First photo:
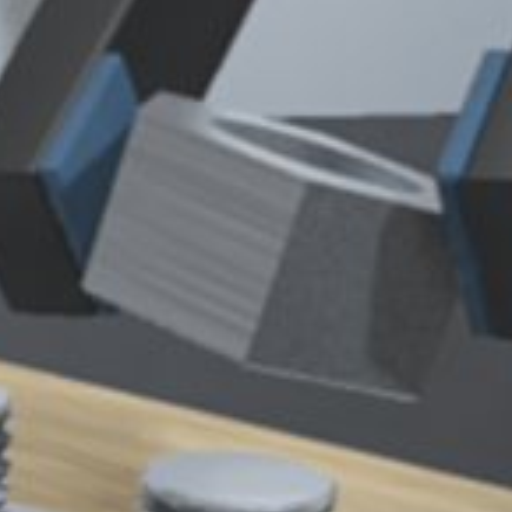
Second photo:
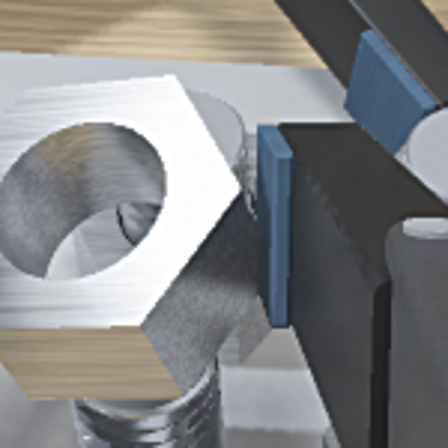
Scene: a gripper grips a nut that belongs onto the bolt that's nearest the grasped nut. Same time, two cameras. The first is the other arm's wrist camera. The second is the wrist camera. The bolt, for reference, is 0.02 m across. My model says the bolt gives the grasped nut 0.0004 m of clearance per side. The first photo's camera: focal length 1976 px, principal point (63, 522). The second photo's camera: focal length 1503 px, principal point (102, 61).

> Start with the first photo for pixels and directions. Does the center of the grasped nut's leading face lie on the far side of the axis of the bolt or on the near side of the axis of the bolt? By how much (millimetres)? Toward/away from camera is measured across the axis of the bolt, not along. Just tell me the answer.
near side, 0.1 mm
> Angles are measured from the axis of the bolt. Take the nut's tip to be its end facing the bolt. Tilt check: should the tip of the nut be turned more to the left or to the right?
right
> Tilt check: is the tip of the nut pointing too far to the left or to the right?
left
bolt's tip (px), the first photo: (238, 476)
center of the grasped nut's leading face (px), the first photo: (255, 325)
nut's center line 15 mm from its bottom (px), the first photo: (308, 175)
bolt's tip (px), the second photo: (139, 348)
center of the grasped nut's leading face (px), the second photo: (125, 275)
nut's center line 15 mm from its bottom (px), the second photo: (84, 207)
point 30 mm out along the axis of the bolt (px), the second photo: (116, 193)
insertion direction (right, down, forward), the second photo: [0.10, 0.71, 0.70]
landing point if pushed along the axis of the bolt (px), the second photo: (136, 348)
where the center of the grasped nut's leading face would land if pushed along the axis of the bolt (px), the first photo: (242, 476)
